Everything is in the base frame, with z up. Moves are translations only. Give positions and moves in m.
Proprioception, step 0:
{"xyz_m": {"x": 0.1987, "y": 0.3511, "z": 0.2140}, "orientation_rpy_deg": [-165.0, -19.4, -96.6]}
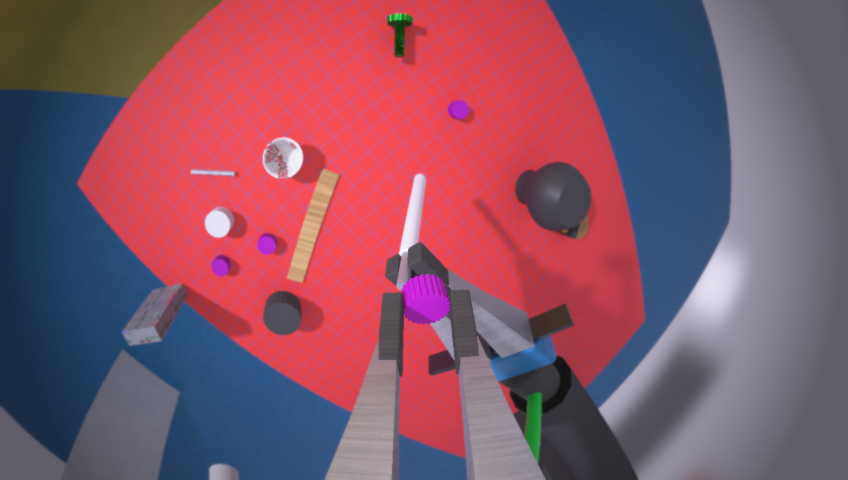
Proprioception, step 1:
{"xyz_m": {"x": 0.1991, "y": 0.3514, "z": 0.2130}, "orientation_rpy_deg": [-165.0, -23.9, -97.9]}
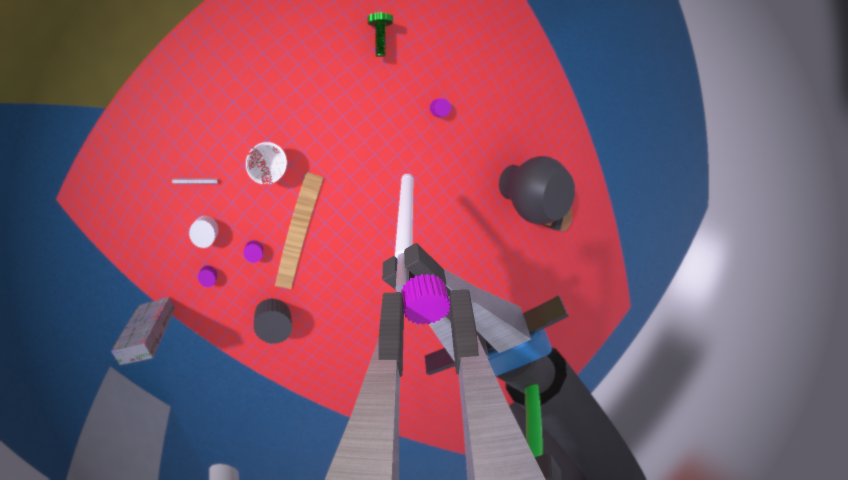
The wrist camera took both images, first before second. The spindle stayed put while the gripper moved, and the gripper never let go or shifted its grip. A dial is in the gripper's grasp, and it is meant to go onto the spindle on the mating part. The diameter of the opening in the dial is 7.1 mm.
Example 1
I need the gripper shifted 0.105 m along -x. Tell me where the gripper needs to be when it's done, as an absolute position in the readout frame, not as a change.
{"x": 0.0941, "y": 0.3514, "z": 0.2130}
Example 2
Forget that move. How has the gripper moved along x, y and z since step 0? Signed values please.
{"x": 0.0004, "y": 0.0003, "z": -0.0010}
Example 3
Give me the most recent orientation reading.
[-165.0, -23.9, -97.9]
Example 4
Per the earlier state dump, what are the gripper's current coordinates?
{"x": 0.1991, "y": 0.3514, "z": 0.2130}
